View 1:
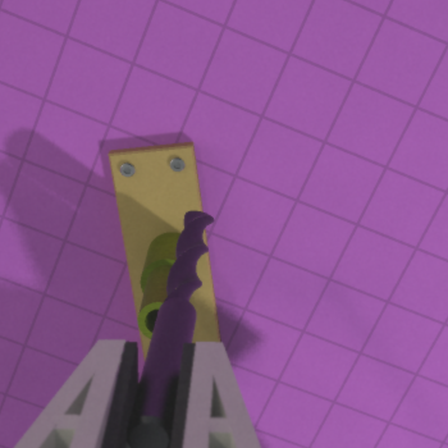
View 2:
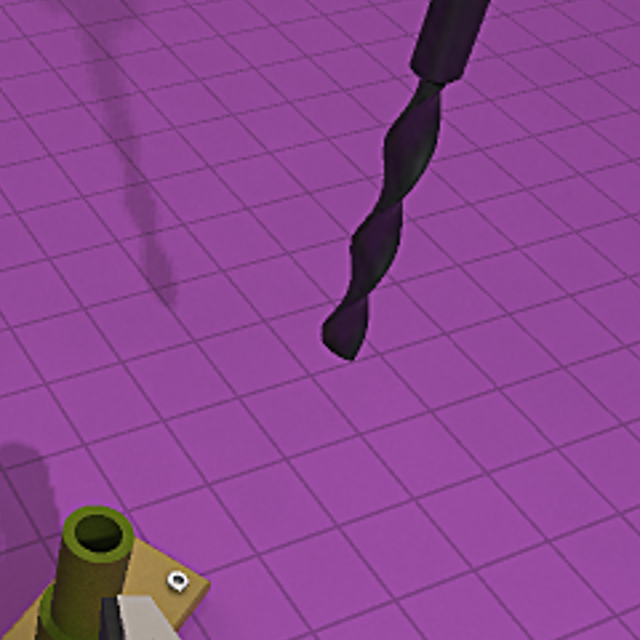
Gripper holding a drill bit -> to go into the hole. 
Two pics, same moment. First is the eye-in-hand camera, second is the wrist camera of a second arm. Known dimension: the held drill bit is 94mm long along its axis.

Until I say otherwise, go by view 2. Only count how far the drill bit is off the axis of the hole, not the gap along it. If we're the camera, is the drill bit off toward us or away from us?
away from us

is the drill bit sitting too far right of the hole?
yes

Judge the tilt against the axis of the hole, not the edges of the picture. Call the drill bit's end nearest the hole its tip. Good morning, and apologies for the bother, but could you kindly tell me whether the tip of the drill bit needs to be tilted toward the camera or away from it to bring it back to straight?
Away
